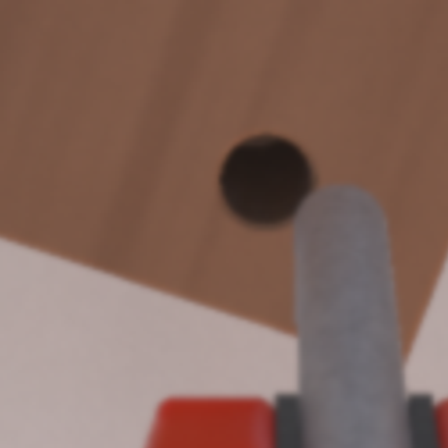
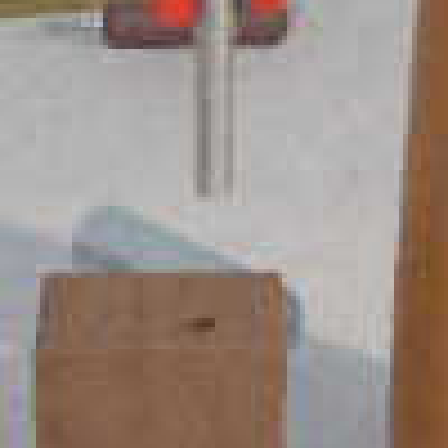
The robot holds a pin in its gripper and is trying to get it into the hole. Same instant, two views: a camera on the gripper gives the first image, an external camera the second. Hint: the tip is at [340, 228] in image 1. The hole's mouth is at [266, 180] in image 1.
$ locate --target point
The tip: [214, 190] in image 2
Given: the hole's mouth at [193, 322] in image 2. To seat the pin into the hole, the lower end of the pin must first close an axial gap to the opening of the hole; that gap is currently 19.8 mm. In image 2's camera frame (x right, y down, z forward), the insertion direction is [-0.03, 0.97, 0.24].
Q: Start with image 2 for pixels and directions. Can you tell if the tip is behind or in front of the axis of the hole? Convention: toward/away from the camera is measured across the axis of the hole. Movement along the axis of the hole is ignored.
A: Behind
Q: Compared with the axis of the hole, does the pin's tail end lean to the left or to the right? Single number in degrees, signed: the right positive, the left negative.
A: 0
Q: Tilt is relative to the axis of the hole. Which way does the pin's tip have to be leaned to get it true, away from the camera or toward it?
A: Toward
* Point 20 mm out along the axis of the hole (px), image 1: [277, 251]
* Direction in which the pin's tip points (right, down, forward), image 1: [0.00, -0.41, 0.91]
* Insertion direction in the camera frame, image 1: [-0.03, -0.32, 0.95]
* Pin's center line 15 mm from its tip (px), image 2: [214, 98]
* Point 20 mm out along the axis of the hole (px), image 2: [193, 195]
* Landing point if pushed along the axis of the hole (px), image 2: [214, 315]
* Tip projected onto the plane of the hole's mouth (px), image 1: [323, 160]
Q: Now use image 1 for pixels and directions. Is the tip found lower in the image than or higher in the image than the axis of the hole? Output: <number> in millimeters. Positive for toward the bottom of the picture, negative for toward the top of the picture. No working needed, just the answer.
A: -1
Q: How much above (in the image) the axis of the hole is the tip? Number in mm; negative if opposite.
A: 1
